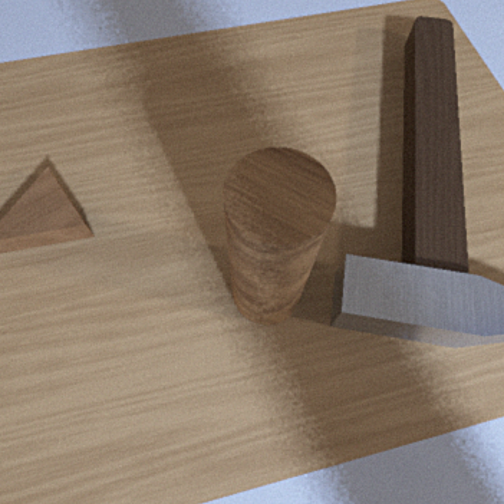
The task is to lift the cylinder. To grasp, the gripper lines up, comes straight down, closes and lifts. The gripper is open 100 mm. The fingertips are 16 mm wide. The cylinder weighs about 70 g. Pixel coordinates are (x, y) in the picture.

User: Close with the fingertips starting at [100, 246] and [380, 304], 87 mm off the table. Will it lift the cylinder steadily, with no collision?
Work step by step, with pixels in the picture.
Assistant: Way in: clear.
The fingers overlap it by 20 mm from their tips.
They only catch its edge, so the first finger pushes it aside.
Answer: No
